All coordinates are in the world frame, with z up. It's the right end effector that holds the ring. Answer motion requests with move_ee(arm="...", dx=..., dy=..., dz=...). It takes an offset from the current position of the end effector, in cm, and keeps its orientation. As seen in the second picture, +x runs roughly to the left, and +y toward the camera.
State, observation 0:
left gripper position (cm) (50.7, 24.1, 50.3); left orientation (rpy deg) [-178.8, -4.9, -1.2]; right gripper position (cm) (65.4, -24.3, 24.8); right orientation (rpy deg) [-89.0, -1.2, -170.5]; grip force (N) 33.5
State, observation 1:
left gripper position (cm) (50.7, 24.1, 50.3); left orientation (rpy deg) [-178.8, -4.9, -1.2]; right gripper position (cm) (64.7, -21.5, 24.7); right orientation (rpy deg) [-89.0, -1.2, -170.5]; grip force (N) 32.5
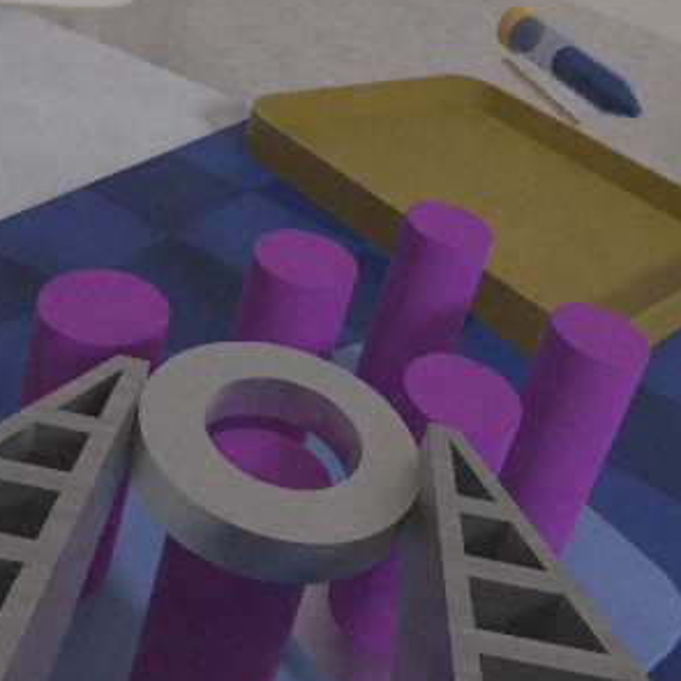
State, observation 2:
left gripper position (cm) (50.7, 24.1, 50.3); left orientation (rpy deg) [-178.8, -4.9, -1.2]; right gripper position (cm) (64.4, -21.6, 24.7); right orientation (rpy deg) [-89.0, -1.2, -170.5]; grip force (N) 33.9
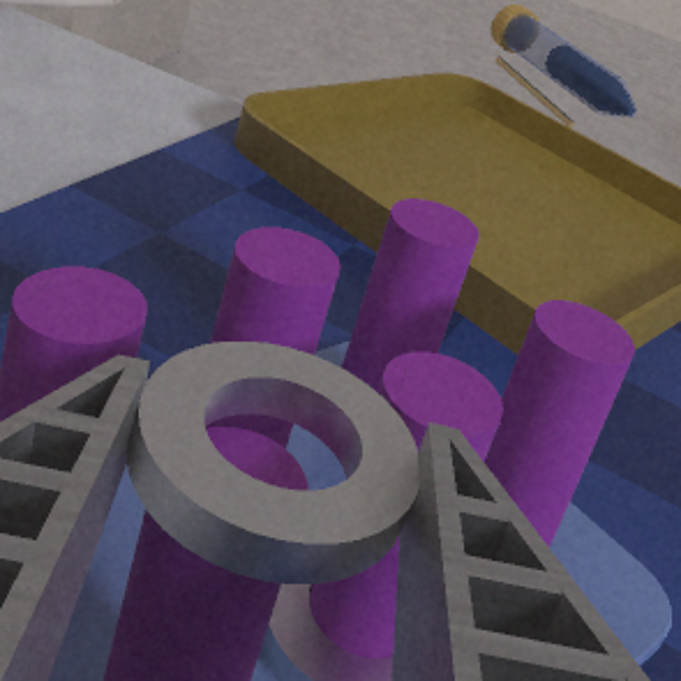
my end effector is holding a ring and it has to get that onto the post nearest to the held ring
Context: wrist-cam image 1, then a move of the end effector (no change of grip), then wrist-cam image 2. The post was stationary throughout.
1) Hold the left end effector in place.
move_ee(arm="left", dx=0.0, dy=0.0, dz=0.0)
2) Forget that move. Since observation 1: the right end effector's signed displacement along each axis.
(-0.3, -0.1, 0.0)
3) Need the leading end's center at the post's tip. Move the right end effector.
move_ee(arm="right", dx=0.4, dy=0.1, dz=-0.3)
